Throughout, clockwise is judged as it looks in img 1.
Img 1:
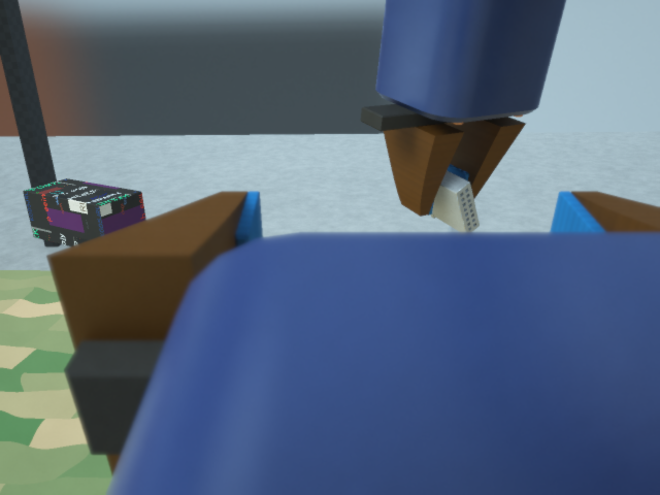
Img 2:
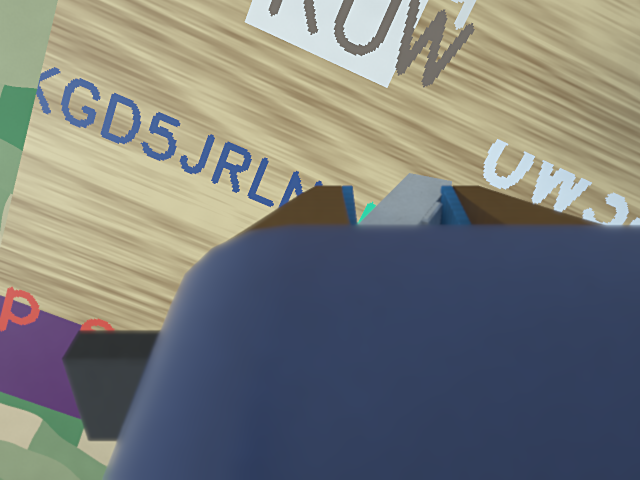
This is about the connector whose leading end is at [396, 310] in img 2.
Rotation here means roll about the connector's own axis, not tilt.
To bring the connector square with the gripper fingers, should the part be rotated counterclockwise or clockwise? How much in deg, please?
Clockwise, 28.2 deg
